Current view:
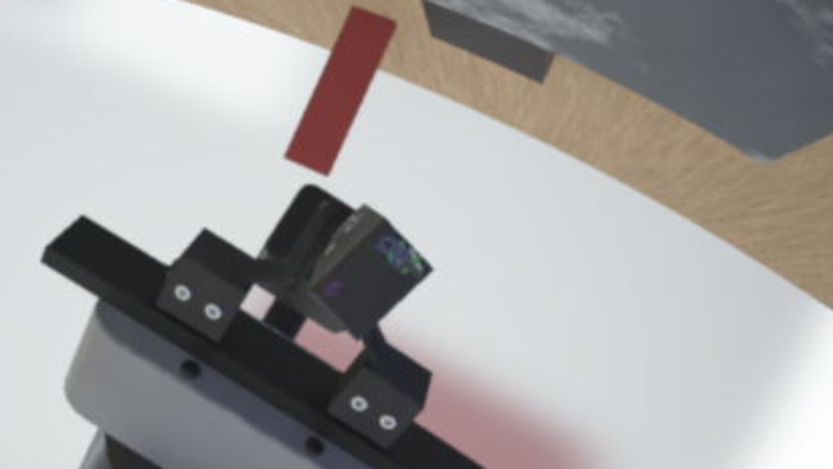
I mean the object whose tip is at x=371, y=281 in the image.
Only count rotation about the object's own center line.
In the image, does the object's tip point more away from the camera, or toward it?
toward
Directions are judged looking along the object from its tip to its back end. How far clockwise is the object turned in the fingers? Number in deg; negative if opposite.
13
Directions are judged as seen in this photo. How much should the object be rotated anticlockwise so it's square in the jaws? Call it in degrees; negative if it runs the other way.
13
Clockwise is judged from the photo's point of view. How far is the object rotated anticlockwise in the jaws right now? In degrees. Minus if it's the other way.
-13
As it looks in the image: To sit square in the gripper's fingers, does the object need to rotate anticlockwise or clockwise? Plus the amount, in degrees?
anticlockwise, 13°
